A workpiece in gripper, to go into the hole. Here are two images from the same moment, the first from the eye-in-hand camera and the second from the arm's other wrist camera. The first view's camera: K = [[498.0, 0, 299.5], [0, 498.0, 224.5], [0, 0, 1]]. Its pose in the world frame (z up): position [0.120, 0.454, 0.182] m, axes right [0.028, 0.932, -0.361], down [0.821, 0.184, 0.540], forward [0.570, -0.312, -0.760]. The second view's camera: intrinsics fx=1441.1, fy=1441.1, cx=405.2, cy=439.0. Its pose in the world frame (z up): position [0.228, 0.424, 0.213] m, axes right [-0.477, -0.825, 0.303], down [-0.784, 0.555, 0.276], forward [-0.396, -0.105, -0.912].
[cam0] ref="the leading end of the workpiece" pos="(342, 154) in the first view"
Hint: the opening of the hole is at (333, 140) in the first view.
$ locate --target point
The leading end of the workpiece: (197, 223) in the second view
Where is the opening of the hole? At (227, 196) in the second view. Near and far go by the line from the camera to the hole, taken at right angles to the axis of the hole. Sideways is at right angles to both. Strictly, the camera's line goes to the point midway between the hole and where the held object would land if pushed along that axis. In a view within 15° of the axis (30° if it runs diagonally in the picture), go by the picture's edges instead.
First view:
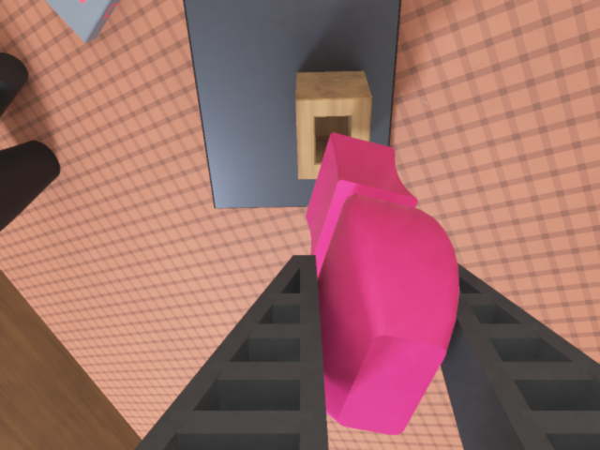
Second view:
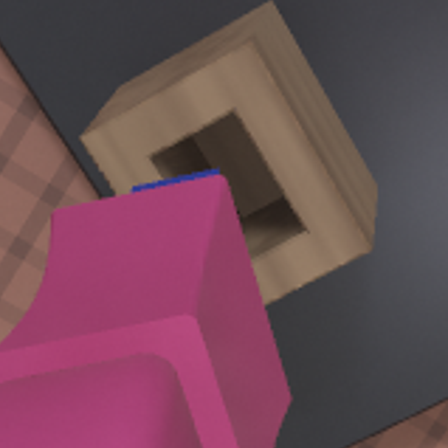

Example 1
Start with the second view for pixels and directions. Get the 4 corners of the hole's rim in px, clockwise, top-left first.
(148, 159), (233, 112), (305, 232), (222, 275)
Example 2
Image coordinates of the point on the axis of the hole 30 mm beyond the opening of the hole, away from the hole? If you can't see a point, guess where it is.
(193, 284)
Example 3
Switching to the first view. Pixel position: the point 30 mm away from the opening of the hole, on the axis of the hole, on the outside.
(338, 186)
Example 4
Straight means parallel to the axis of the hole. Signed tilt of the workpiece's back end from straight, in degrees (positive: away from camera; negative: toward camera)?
-5°
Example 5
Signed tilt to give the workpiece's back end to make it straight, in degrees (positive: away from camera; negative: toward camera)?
+5°
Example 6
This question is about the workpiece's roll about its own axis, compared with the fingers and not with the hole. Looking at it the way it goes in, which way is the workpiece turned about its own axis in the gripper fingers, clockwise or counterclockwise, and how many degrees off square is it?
15° clockwise
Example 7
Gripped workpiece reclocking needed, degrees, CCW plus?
+15°
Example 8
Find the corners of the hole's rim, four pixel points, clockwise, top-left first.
(315, 117), (352, 116), (350, 163), (315, 163)
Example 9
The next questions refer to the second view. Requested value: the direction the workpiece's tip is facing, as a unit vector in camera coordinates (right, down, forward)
[-0.02, -0.53, 0.85]
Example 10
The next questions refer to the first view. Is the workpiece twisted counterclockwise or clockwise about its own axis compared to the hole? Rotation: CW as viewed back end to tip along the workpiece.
clockwise
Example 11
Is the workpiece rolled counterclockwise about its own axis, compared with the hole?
no
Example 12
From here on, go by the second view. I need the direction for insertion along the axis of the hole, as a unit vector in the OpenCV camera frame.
[0.01, -0.46, 0.89]
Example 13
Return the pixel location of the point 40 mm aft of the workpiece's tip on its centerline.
(155, 395)
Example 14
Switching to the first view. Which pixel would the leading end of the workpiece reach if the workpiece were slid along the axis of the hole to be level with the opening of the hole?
(340, 142)
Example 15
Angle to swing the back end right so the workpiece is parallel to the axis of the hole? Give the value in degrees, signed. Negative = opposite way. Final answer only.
-1
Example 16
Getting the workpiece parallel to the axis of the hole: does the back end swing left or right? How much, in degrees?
left, 1°
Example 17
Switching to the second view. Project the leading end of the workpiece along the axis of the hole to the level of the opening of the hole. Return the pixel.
(207, 200)
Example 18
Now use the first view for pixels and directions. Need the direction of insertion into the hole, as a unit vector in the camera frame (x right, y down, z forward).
[0.01, -0.57, 0.82]
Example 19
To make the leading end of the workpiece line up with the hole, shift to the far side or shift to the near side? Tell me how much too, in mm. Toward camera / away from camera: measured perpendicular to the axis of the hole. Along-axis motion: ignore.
near side, 1.0 mm
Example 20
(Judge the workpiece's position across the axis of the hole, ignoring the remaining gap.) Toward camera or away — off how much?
1.0 mm away from the camera.
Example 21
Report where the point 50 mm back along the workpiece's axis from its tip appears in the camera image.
(358, 234)
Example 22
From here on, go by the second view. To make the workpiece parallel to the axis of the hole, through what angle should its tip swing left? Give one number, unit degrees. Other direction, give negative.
-4
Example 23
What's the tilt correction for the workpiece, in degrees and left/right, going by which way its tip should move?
4° right
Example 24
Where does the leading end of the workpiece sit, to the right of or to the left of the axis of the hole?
left
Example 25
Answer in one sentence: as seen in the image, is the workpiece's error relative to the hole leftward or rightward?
Its error is leftward.
